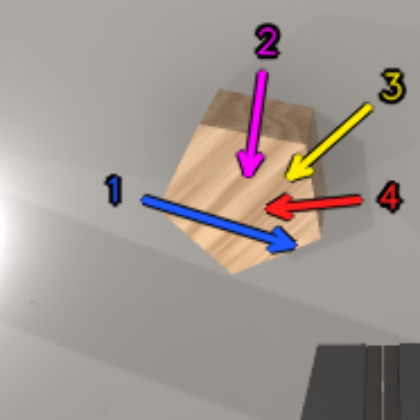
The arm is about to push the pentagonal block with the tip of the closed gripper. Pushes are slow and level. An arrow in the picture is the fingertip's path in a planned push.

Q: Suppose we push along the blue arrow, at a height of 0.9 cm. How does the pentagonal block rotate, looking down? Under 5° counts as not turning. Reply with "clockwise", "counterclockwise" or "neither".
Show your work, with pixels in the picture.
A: The push goes from [145, 199] to [291, 245].
In the picture, it goes mostly right.
The center of mass is at [250, 177]. Projected to the push's height, it's at [255, 166].
The push's line passes below the center of mass.
Pushing right, below the center of mass, turns it counterclockwise.
Answer: counterclockwise
